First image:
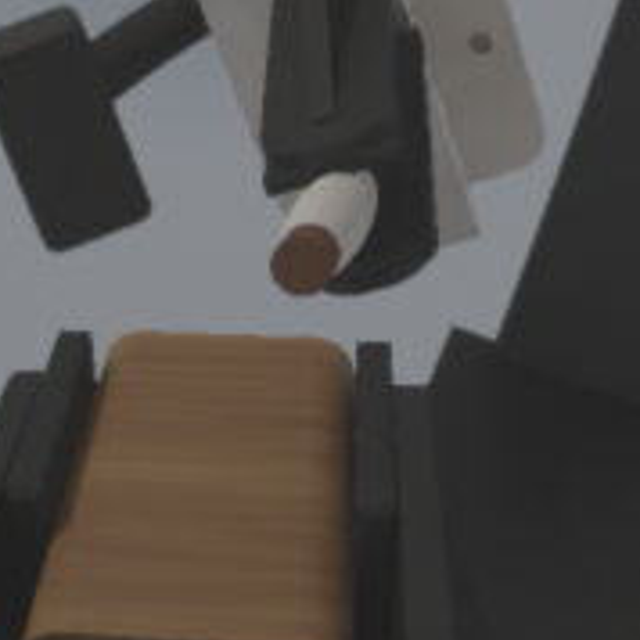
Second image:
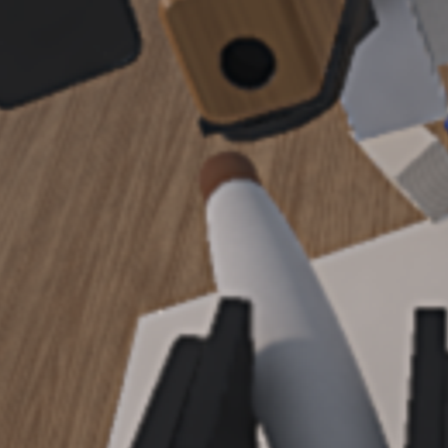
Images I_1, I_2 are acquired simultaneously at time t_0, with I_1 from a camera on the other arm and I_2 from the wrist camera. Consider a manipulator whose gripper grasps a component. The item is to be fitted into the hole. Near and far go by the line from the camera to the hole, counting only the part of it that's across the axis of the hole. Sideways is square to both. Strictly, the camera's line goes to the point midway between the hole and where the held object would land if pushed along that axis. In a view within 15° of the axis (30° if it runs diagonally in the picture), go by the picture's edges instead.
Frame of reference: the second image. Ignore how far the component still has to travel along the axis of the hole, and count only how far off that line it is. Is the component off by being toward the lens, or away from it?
Away from the lens, 0.8 mm.
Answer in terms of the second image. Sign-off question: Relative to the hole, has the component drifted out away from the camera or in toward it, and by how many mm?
Out away from the camera, 0.8 mm
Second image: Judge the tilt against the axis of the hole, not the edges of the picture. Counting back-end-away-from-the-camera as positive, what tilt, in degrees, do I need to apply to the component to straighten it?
8 degrees
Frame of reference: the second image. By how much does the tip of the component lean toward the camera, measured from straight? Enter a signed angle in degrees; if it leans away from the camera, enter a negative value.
-8°
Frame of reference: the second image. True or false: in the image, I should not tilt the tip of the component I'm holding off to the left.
True
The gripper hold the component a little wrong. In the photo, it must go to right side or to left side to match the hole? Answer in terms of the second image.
Left side
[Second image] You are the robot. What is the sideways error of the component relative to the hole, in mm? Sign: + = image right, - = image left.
+2.6 mm
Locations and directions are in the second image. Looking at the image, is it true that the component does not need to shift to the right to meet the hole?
Yes
